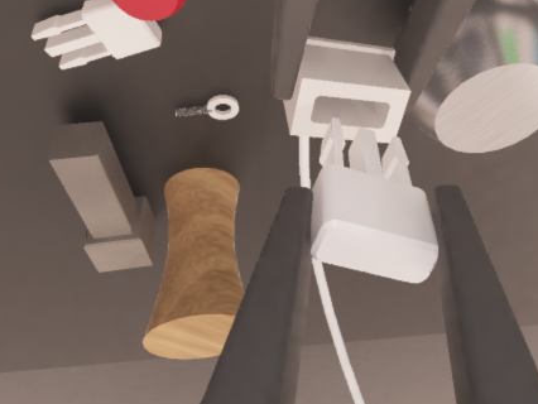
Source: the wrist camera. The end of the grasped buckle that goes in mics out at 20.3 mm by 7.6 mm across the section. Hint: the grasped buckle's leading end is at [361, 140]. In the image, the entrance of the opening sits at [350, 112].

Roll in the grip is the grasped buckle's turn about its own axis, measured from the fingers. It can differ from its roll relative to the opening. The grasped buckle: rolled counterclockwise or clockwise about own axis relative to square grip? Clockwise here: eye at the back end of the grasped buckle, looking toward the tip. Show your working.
Across its tip, its midline runs from [327, 129] to [394, 150]
Square in the fingers, that would run from [324, 142] to [397, 138]
So it's rolled about 23° clockwise
Answer: clockwise
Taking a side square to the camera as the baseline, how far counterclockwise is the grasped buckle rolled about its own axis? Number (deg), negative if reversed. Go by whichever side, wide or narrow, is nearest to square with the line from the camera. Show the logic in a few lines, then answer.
Across its tip, its midline runs from [327, 129] to [394, 150]
Square to the camera, that would run from [325, 145] to [397, 135]
So it's rolled about 29° clockwise
Answer: -29
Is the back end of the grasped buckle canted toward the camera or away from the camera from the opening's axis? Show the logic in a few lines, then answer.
If it were straight, the grasped buckle would be seen about 37° from end-on
It's seen about 33° from end-on
Its back end leans 37 - 33 = 4° toward the camera, so its tip points away from the camera
Answer: toward
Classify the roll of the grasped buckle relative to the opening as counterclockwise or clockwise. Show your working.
Across its tip, its midline runs from [327, 129] to [394, 150]
Matched to the opening, that would run from [325, 134] to [396, 145]
So it's rolled about 8° clockwise
Answer: clockwise
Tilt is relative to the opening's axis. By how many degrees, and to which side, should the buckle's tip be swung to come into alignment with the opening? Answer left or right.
7 degrees, left
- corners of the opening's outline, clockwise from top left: [315, 94], [391, 103], [383, 129], [309, 122]
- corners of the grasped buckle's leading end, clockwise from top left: [332, 117], [400, 138], [388, 161], [321, 142]
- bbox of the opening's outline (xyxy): [309, 94, 391, 129]
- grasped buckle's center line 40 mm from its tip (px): [377, 255]
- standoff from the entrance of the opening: 13.1 mm
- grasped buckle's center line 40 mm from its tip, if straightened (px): [407, 257]
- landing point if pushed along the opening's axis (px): [350, 112]
